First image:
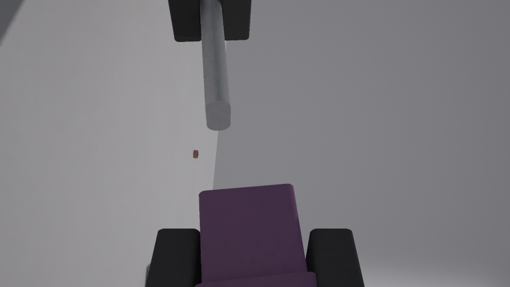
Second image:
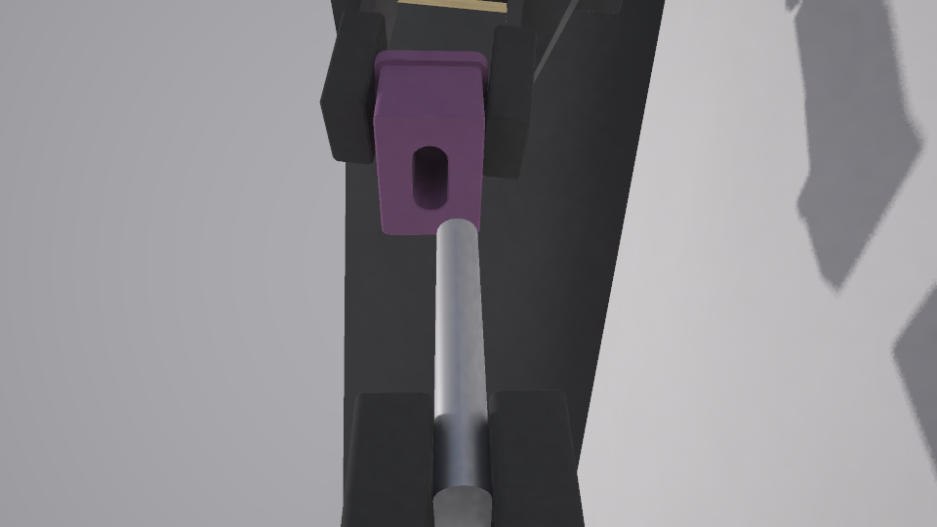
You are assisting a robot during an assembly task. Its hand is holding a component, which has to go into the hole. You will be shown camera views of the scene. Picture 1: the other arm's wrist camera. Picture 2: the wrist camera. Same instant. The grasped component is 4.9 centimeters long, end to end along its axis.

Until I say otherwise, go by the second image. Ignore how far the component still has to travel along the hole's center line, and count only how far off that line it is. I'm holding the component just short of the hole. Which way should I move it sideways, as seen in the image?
Left.

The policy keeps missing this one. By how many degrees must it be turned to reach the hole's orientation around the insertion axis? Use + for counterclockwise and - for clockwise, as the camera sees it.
-2°

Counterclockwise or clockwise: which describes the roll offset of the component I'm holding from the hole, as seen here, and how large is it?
Counterclockwise, 2°.

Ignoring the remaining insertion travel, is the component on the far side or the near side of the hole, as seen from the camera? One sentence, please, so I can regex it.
It is on the near side.
